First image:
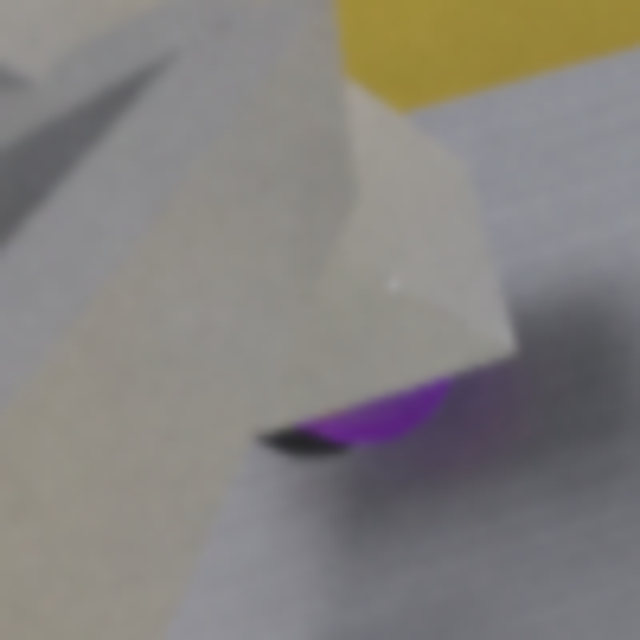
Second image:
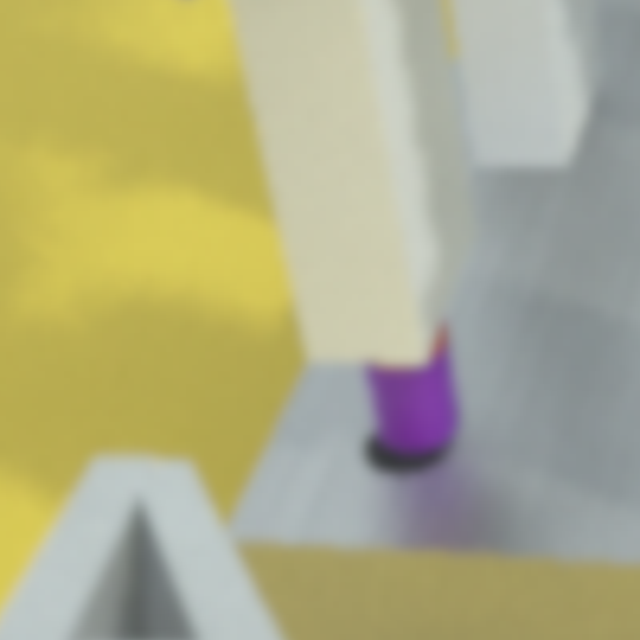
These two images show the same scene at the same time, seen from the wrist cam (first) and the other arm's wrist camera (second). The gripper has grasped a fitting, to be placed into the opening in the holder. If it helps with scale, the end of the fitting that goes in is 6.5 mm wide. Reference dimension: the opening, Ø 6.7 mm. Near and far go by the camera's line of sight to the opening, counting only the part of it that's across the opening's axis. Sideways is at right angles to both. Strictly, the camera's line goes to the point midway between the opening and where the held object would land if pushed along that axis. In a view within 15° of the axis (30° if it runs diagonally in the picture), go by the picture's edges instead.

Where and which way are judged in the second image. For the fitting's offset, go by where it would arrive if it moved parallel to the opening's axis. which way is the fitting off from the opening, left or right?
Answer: right

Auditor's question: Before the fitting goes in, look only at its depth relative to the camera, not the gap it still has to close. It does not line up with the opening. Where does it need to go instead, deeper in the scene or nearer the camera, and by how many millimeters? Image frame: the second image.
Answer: Nearer the camera, 2.0 mm

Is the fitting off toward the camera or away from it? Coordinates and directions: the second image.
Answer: away
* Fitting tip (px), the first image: [375, 370]
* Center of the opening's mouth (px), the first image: [319, 380]
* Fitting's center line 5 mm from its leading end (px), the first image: [336, 351]
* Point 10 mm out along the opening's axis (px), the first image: [234, 342]
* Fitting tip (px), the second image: [419, 425]
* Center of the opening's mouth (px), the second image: [407, 445]
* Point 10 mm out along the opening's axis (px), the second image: [386, 335]
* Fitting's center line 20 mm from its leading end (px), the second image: [377, 196]
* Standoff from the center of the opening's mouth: 0.2 mm
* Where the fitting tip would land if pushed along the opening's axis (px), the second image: [419, 426]
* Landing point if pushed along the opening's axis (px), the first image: [376, 370]
